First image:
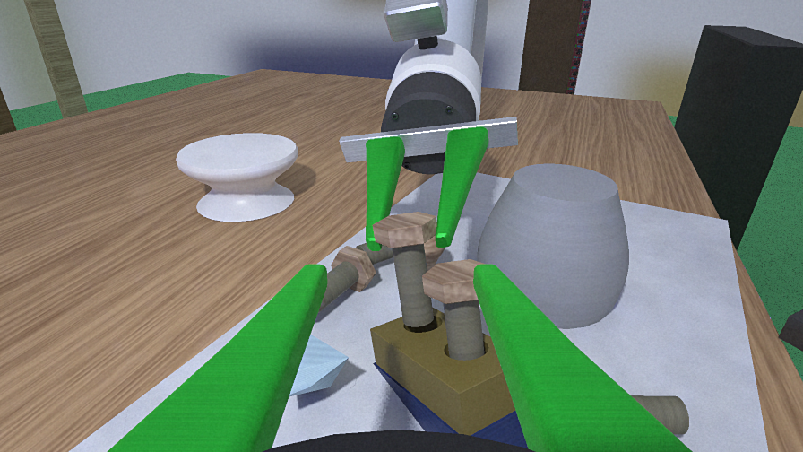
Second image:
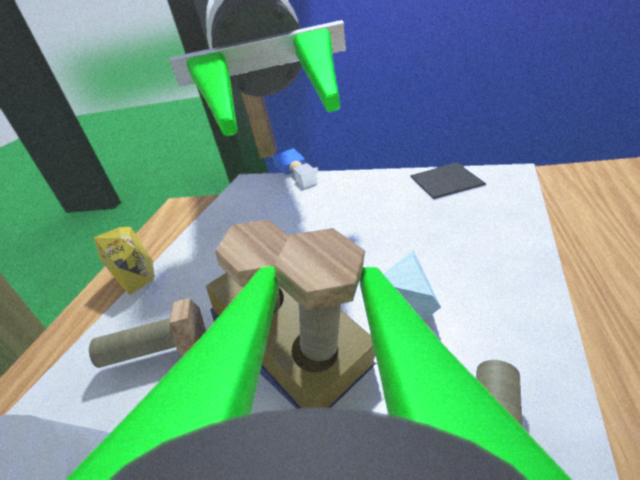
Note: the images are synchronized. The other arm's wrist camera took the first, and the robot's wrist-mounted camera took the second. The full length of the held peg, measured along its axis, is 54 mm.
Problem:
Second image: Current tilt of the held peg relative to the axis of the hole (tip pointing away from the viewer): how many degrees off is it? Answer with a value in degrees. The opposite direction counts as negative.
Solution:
-2
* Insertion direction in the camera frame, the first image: [0.13, 0.96, 0.25]
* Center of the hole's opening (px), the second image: (314, 350)
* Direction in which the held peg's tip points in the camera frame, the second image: [-0.01, 0.71, 0.70]

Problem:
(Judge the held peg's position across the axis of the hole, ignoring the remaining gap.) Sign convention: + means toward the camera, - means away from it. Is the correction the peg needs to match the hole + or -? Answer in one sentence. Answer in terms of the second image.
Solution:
The correction is +.

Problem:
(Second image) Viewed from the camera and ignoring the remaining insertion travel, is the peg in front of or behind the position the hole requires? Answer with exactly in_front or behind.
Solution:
behind
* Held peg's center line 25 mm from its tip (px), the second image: (319, 309)
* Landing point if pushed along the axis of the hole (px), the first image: (419, 324)

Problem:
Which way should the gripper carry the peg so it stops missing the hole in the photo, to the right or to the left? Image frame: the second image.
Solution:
It should carry it to the left.

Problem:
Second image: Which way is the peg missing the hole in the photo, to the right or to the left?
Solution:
It's missing it to the right.
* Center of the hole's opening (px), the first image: (422, 323)
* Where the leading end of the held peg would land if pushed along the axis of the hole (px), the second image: (318, 347)
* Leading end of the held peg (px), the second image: (319, 343)
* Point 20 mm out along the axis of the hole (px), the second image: (315, 325)
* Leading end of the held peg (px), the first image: (418, 319)
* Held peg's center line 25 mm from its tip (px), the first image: (412, 275)
